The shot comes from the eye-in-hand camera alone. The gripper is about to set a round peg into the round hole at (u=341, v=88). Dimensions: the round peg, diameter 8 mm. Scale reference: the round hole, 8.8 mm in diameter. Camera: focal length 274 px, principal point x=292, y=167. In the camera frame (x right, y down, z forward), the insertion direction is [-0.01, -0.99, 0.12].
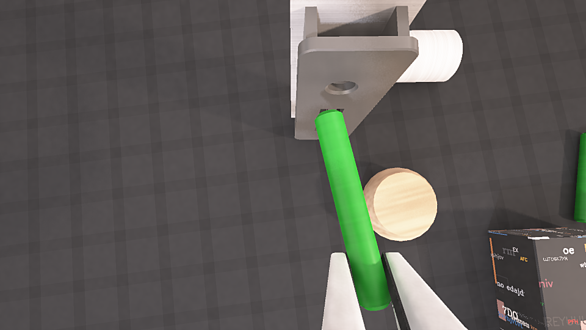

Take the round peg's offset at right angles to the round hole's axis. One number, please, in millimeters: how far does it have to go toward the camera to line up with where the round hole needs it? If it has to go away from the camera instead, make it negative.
-9.9 mm
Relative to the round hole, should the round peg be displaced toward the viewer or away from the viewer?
Away from the viewer
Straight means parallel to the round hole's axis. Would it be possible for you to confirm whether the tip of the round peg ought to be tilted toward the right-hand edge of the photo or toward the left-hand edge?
It ought to be tilted toward the right-hand edge.
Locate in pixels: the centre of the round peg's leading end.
x=327, y=113
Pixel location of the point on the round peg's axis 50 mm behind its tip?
x=374, y=297
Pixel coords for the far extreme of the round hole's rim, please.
x=341, y=93
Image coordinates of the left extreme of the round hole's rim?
x=327, y=89
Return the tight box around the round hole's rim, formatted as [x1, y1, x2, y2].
[327, 82, 355, 93]
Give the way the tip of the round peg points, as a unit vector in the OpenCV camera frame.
[-0.22, -0.96, 0.17]
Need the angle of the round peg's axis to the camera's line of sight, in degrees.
71°
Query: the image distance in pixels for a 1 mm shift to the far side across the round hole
1.3
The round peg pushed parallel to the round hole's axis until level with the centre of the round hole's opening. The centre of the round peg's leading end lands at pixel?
x=326, y=75
